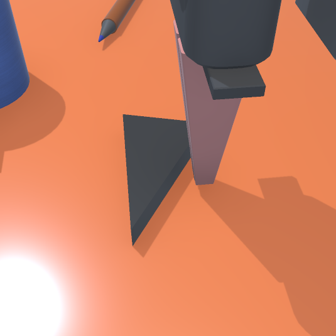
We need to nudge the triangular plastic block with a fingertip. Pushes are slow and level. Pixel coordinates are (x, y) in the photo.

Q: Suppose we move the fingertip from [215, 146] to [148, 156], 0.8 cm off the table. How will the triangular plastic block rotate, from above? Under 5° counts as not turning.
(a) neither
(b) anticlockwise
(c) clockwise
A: b
